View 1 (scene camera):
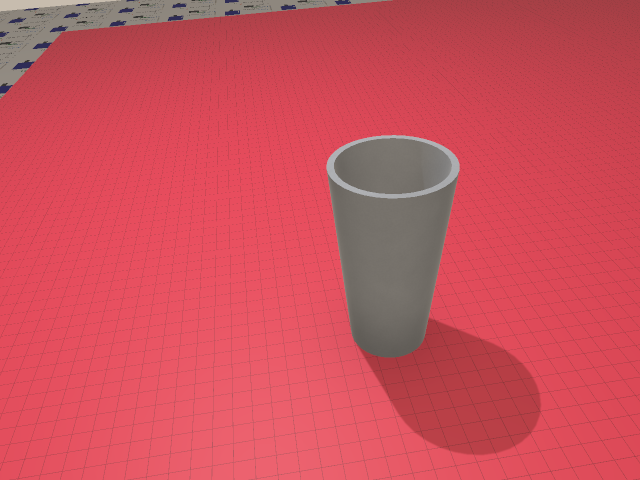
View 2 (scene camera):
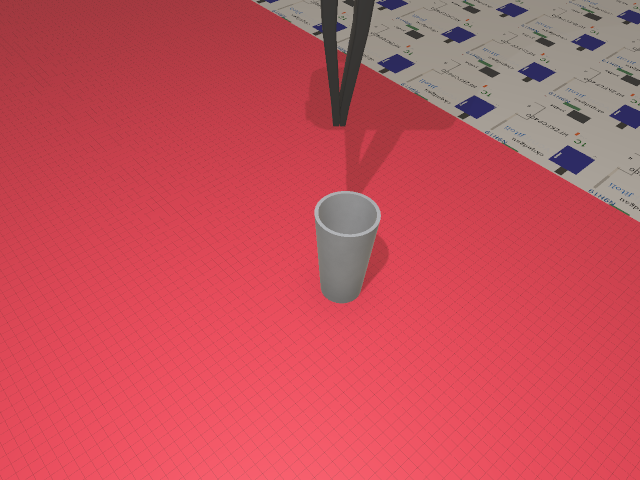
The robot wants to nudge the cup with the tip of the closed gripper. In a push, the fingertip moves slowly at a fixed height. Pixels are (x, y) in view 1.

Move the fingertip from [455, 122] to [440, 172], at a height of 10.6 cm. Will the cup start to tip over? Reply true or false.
true
